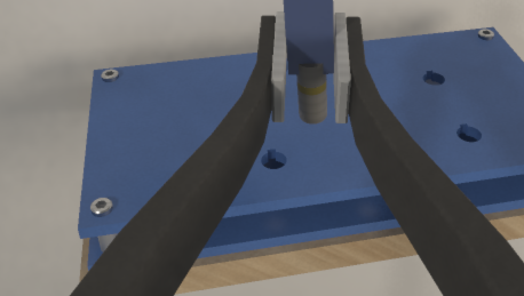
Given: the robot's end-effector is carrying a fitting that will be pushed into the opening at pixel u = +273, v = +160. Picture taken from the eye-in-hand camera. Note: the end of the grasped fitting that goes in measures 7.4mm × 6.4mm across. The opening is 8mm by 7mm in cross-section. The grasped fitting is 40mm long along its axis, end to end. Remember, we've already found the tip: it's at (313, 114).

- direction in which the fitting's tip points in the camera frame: [0.05, 0.78, 0.63]
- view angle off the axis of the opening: 48°
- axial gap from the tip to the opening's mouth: 29 mm
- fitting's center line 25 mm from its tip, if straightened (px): (314, 18)
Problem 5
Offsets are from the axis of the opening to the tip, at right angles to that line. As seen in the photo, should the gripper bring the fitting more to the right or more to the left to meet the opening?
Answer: It should bring it more to the left.
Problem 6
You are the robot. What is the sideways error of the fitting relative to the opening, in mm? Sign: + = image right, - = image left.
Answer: +10 mm
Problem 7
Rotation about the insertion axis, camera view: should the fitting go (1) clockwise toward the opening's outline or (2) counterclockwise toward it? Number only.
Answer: 2
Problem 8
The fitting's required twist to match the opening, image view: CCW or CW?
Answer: CCW
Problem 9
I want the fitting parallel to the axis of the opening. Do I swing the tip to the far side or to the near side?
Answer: near side
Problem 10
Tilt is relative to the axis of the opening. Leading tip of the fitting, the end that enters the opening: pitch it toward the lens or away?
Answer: Toward the lens
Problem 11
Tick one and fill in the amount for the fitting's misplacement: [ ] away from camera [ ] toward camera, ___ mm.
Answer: Toward camera, 17 mm
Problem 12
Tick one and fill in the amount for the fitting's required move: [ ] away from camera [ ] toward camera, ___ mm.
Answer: Away from camera, 17 mm
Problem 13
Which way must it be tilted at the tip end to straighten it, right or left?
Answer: left
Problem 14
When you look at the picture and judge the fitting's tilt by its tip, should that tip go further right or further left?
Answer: The tip should go further left.
